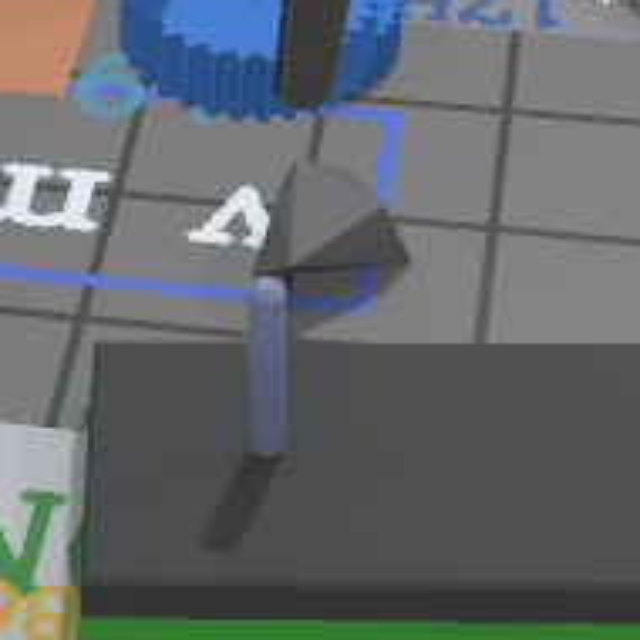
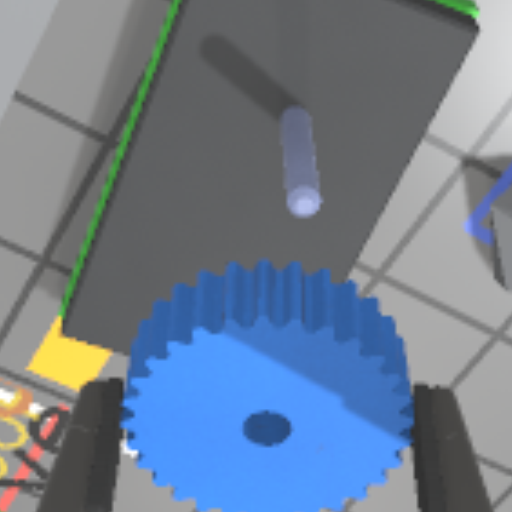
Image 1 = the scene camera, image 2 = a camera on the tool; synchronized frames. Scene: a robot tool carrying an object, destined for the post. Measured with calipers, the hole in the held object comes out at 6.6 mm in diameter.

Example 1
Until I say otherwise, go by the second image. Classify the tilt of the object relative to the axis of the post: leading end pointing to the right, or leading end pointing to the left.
right

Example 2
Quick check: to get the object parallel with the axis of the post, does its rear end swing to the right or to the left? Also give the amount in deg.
3 deg right

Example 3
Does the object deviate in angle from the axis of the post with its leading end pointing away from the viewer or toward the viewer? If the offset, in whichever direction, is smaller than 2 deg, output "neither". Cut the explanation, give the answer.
toward

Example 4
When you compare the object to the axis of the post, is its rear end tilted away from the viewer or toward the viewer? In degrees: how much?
4 deg away

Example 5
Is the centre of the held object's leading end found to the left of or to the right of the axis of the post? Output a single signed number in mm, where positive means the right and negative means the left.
-7.9

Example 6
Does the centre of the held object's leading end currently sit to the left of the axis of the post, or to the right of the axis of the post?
left

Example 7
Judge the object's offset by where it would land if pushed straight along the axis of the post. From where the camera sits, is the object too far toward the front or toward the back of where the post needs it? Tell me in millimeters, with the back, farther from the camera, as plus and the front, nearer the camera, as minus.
-7.2 mm
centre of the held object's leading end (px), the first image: (245, 43)
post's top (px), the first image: (266, 283)
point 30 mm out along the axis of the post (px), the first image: (265, 142)
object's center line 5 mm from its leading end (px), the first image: (247, 17)
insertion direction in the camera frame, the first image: [0.06, 0.83, 0.56]
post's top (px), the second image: (304, 205)
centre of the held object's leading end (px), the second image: (267, 369)
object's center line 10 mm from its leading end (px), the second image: (267, 419)
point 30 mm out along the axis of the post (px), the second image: (314, 296)
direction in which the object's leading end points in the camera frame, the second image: [0.03, -0.64, 0.77]
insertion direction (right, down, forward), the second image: [0.00, -0.58, 0.82]
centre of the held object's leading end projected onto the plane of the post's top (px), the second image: (259, 175)
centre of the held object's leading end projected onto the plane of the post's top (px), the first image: (249, 325)
